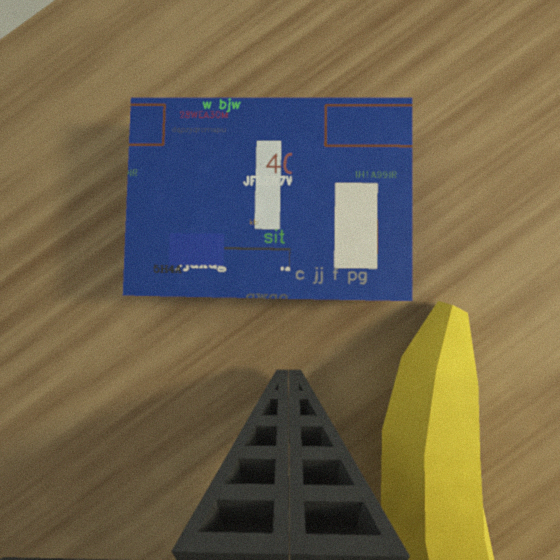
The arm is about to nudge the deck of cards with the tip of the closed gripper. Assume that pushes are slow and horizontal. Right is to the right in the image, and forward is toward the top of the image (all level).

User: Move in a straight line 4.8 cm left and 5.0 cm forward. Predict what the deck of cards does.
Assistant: It slides, and turns clockwise by about 20° (seen from above).

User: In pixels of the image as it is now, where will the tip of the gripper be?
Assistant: (162, 248)
